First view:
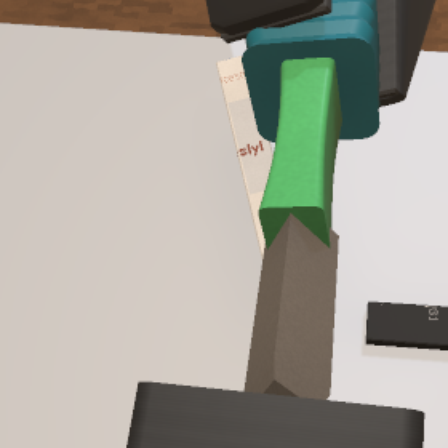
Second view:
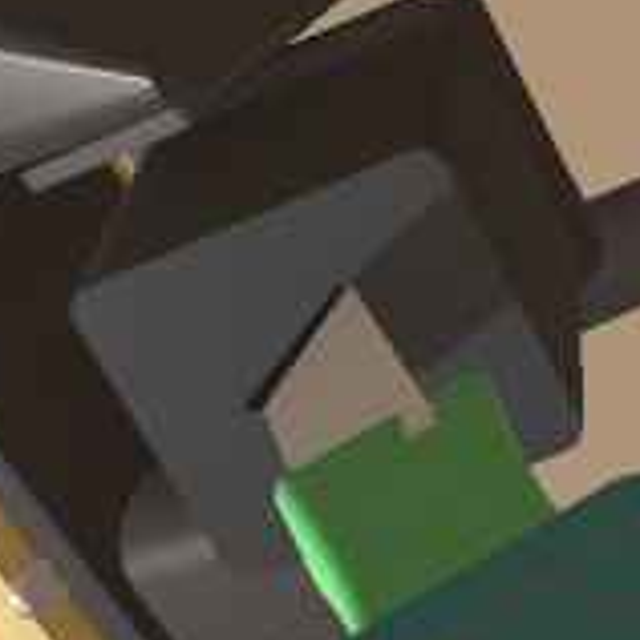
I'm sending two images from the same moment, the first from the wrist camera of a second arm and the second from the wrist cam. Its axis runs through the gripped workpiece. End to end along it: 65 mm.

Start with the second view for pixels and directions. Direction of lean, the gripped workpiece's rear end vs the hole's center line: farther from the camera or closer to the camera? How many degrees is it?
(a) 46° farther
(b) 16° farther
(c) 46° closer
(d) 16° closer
d

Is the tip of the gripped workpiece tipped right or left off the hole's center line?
left

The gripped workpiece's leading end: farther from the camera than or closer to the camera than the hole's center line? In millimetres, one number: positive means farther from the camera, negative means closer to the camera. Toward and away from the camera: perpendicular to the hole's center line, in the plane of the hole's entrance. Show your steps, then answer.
The second view: tip at (335, 356), hole at (332, 371)
The first view: tip at (280, 400), hole at (292, 412)
Let g be the gap along the axis, d the offset away from the second view's camera, and s the offset to the right in the second view
s ≈ 0.0 mm
In the second view it looks -0.9 mm out along the axis: 0.55 g + 0.84 d = -0.9
In the first view it looks 1.0 mm out along the axis: 1.0 g + 0.07 d - 0.07 s = 1.0
Solving: g = 1.1 mm, d = -1.8 mm
So: -1.8

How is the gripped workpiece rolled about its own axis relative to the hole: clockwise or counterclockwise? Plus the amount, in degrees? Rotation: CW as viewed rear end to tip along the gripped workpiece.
3° clockwise

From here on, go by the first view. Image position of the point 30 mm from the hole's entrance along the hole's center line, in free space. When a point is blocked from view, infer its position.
(321, 124)

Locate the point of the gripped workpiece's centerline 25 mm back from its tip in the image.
(301, 205)

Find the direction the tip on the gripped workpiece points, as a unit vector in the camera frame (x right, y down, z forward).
[-0.10, 0.71, -0.69]

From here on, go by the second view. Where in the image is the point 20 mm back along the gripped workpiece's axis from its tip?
(408, 487)

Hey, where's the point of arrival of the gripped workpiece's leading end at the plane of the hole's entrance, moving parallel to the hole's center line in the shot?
(337, 346)

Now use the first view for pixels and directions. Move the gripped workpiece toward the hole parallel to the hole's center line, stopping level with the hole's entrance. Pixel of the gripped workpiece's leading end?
(279, 412)
